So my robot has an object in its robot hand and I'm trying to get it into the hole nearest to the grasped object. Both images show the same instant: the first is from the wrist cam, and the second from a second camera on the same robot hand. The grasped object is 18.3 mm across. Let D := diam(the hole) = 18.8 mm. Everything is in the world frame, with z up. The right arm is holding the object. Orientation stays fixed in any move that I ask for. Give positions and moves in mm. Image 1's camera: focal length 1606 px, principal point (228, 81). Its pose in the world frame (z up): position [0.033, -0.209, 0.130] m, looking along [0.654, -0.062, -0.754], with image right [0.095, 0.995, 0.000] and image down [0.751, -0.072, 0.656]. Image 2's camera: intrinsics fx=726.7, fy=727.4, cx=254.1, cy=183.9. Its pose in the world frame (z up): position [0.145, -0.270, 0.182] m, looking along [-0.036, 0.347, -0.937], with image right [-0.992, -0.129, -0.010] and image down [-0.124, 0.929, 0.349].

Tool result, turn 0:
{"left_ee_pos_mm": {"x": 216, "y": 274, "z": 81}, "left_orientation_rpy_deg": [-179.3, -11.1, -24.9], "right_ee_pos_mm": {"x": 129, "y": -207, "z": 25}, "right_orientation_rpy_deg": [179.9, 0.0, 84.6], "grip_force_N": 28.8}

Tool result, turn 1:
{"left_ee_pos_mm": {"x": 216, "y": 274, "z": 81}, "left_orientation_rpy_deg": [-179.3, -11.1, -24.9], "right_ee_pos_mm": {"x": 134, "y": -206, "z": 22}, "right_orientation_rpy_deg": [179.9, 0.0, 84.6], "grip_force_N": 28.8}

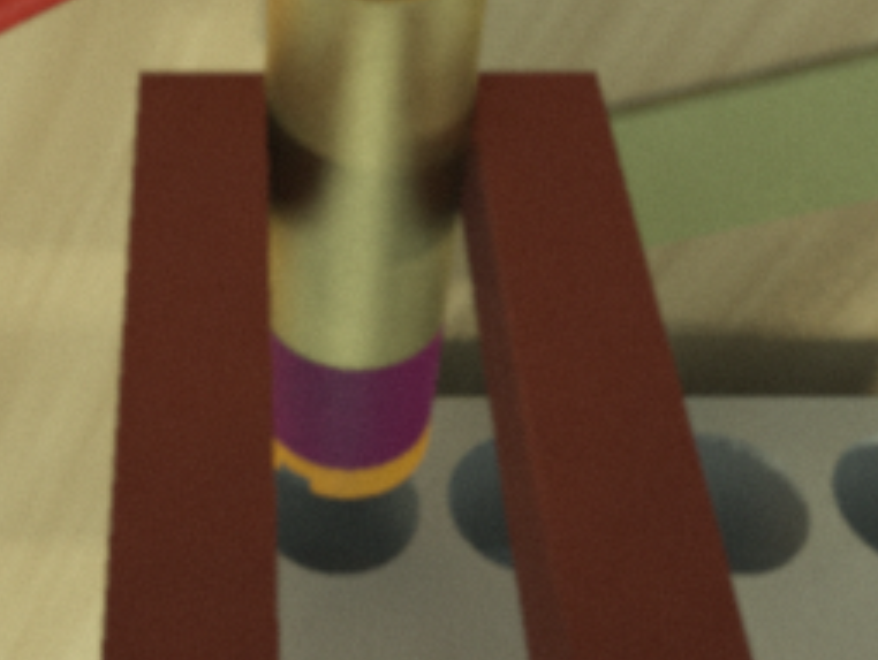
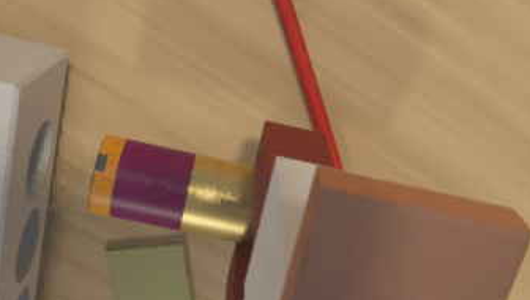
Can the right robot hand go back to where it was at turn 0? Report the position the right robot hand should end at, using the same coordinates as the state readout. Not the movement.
{"x": 129, "y": -207, "z": 25}
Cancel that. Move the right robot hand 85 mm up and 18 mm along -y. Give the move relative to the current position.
{"x": 0, "y": -18, "z": 85}
